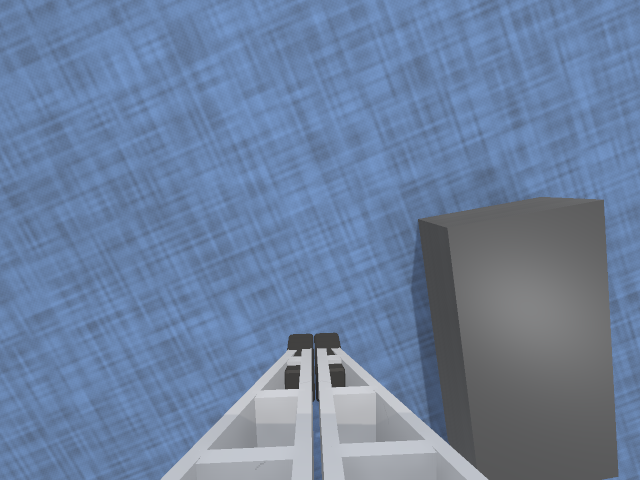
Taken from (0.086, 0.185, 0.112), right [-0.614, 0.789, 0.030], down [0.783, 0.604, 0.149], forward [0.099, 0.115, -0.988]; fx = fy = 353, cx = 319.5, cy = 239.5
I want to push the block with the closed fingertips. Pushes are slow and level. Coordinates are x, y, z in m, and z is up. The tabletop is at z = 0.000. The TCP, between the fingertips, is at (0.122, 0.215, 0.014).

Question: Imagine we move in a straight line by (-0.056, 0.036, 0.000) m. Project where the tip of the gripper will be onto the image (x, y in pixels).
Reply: (531, 270)

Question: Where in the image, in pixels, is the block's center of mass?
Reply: (512, 340)

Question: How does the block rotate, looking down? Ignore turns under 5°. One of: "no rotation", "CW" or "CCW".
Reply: CW
